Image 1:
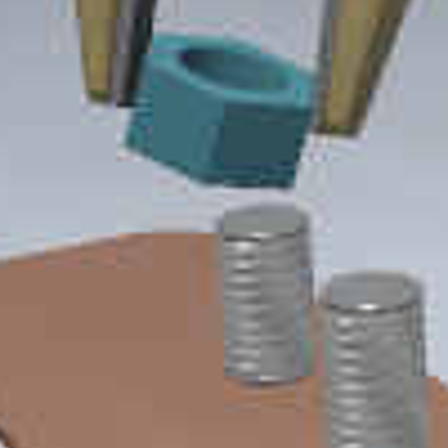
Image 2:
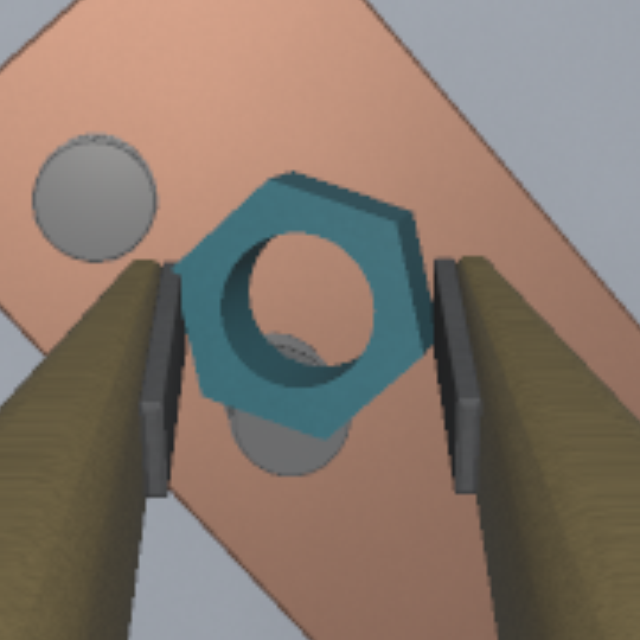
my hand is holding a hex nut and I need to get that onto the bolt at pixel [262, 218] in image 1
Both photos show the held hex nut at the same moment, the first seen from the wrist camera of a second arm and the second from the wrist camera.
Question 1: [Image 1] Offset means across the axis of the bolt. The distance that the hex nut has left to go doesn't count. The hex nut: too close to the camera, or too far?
Too close
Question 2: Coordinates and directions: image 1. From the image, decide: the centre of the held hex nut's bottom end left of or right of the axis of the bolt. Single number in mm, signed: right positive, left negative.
-5
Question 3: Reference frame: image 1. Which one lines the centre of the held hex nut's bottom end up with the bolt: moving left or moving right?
right
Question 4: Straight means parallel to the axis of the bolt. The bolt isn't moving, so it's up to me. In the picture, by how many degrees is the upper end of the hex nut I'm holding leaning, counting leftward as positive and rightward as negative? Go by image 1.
-17°
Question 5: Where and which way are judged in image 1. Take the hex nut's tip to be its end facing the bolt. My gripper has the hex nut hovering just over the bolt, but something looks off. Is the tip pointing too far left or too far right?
Too far left.
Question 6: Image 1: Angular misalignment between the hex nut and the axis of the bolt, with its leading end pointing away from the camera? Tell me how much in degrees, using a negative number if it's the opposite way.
4
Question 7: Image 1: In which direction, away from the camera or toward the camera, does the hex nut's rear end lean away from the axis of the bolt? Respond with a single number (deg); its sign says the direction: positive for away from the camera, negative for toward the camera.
-4
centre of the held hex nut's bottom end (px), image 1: (212, 152)
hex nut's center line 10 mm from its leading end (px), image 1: (233, 70)
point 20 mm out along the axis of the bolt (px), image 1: (253, 57)
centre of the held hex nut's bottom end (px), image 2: (320, 294)
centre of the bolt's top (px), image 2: (292, 419)
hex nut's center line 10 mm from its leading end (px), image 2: (297, 310)
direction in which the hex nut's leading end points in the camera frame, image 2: [0.19, -0.17, 0.97]
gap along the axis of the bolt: 13 mm
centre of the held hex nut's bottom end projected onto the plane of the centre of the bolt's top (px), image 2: (305, 278)
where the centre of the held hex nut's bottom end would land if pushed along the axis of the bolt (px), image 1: (219, 256)
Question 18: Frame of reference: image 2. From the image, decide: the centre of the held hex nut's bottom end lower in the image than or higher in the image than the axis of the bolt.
higher
